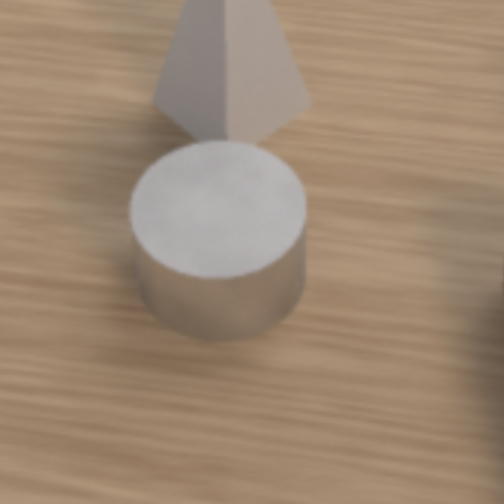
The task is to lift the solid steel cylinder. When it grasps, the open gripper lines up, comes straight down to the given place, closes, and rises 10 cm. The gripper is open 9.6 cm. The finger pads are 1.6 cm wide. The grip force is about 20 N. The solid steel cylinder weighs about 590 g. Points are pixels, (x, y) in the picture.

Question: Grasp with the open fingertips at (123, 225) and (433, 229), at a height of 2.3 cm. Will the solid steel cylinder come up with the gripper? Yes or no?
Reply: Yes
